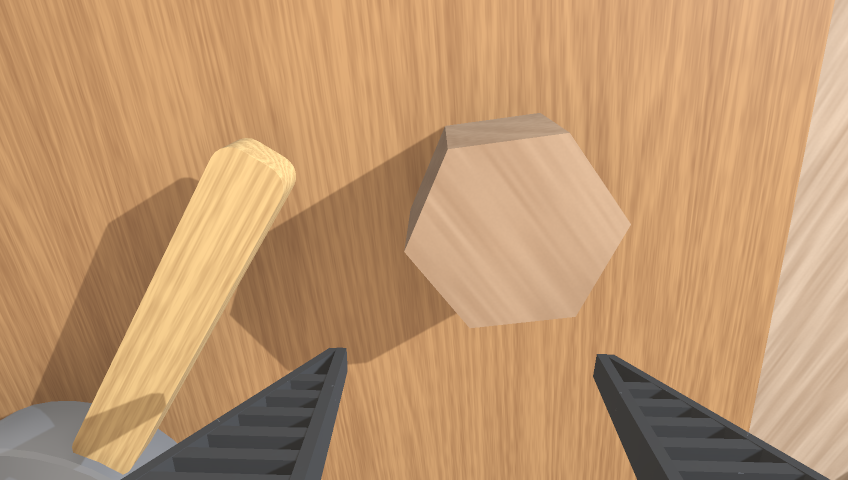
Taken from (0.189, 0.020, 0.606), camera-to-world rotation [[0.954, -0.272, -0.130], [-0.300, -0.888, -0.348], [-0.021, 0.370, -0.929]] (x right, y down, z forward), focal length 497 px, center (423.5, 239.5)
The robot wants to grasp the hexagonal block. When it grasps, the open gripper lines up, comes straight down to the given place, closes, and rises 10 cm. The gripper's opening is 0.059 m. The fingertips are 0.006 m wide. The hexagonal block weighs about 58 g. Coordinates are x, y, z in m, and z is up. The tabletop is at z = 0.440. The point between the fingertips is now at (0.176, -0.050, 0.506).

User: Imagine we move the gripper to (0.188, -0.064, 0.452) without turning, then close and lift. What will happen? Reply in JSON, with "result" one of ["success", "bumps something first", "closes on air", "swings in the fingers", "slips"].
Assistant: {"result": "slips"}

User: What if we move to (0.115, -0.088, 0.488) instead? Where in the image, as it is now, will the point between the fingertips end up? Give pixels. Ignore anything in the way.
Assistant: (312, 469)

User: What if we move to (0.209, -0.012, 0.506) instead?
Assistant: (575, 172)

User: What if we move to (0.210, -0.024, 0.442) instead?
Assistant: (533, 157)
